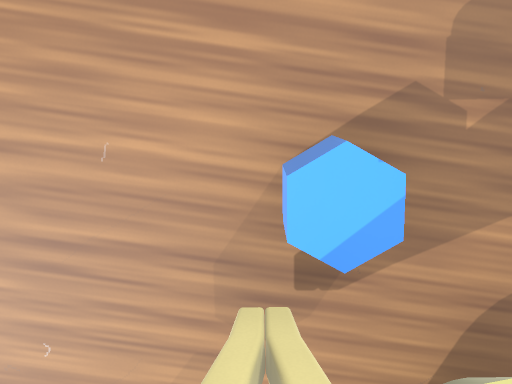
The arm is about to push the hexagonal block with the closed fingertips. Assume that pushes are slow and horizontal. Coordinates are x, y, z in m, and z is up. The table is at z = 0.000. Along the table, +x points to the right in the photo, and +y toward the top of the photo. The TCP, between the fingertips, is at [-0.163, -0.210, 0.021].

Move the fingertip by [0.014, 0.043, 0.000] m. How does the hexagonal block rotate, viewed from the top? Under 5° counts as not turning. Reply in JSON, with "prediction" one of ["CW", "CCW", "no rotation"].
{"prediction": "CW"}

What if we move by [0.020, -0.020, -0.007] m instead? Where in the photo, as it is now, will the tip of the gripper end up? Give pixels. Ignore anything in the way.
[323, 373]

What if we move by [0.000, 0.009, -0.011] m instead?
[264, 287]

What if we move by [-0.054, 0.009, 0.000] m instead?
[92, 299]

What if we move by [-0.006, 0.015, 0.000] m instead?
[244, 281]

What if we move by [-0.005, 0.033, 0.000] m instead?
[247, 225]

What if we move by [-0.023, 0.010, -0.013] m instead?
[198, 281]
